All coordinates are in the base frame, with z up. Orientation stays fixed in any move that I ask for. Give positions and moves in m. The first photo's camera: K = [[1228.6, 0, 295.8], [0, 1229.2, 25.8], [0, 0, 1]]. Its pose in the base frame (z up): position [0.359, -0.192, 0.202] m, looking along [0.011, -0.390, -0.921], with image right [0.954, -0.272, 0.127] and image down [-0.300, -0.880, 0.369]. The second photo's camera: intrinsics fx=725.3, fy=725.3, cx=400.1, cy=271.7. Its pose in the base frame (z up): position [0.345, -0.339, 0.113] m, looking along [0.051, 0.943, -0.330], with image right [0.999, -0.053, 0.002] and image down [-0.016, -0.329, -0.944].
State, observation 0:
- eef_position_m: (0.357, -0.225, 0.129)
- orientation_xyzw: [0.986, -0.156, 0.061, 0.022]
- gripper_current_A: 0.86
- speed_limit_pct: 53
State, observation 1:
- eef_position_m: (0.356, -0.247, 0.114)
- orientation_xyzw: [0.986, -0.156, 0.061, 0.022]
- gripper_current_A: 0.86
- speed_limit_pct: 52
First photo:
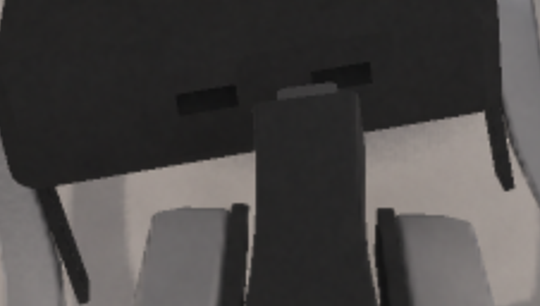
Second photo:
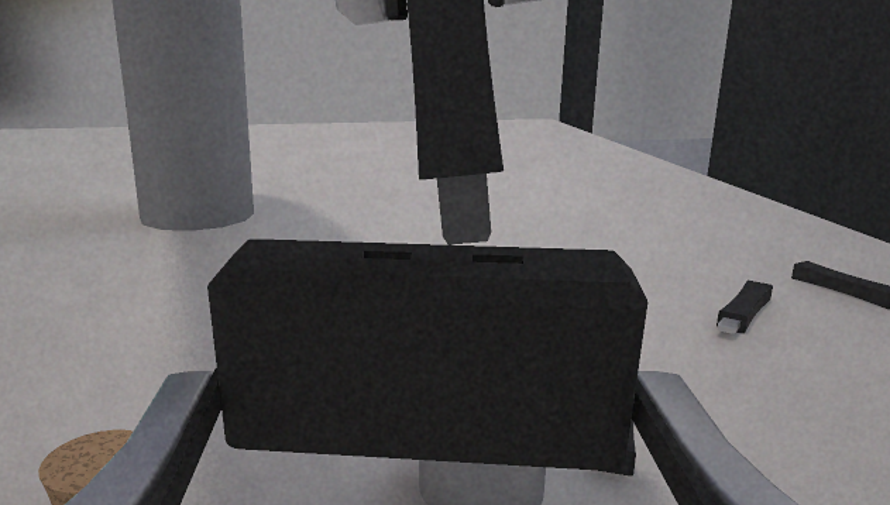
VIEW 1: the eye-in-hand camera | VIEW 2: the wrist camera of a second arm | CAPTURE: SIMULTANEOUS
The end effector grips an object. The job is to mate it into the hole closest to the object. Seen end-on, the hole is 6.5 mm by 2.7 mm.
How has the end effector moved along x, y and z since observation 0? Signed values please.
(-0.001, -0.022, -0.015)
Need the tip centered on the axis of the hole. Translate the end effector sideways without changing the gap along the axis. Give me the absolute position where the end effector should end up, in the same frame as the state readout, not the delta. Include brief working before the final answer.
Now at (0.356, -0.247, 0.114)
Move by (0.004, -0.001, 0.000)
x: 0.356 + 0.004 = 0.360
y: -0.247 - 0.001 = -0.248
z: 0.114 + 0.000 = 0.114
Answer: (0.360, -0.248, 0.114)
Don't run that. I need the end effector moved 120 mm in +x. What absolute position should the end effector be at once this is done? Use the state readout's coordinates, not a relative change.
(0.476, -0.247, 0.114)
